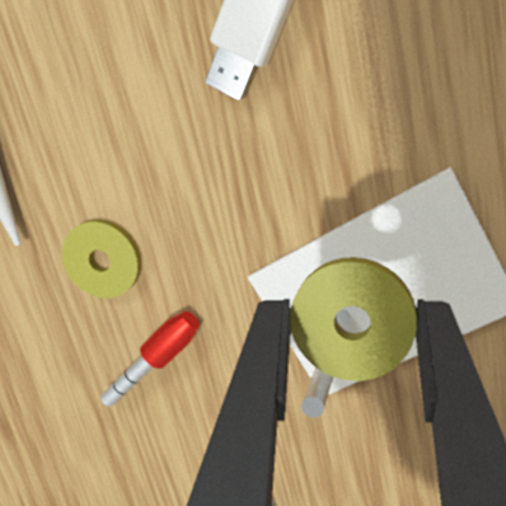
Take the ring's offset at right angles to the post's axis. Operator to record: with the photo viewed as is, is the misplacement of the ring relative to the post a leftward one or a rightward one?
Rightward
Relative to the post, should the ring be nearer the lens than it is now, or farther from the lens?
Farther
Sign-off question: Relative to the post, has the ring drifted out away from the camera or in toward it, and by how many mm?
In toward the camera, 32 mm
